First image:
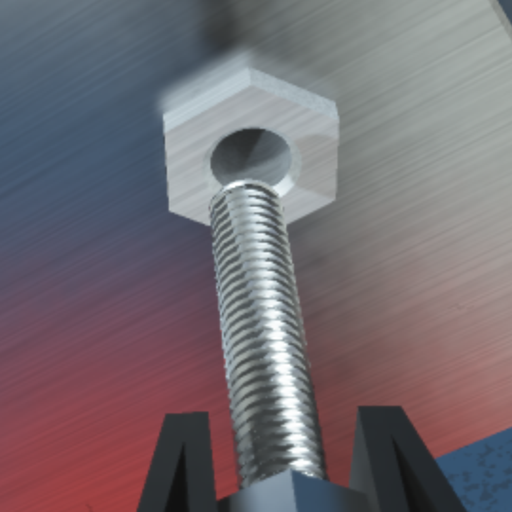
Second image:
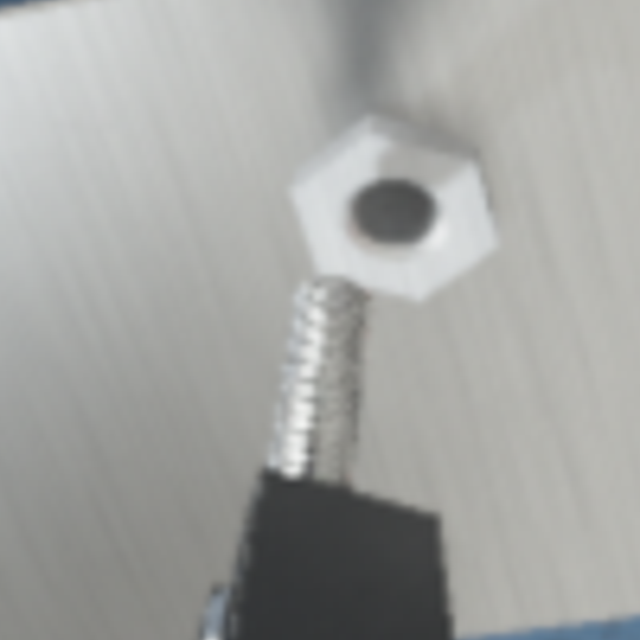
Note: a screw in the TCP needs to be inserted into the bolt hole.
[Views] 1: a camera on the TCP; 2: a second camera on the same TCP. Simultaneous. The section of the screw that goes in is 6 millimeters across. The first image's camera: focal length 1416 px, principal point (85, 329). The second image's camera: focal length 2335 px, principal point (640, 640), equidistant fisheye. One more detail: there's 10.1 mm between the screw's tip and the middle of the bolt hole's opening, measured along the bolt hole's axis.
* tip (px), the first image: (245, 207)
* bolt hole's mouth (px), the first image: (251, 167)
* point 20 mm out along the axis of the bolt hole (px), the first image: (273, 326)
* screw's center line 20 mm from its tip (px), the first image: (269, 383)
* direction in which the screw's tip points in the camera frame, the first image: [0.00, -0.67, 0.74]
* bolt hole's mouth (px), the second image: (395, 219)
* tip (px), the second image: (335, 301)
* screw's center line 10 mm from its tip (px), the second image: (322, 389)
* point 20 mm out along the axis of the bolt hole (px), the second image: (379, 389)
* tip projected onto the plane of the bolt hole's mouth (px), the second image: (345, 219)
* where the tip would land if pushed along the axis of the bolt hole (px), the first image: (236, 132)

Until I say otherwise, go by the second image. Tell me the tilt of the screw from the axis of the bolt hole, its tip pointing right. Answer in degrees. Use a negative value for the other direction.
1

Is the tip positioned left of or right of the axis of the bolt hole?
left

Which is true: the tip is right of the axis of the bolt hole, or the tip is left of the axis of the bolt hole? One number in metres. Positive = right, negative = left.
-0.0039

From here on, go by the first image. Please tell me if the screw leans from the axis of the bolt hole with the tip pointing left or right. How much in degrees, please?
0°

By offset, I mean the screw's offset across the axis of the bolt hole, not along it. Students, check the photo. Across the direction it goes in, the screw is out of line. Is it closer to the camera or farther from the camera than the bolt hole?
Closer

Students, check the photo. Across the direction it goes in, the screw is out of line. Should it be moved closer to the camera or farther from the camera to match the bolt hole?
Farther
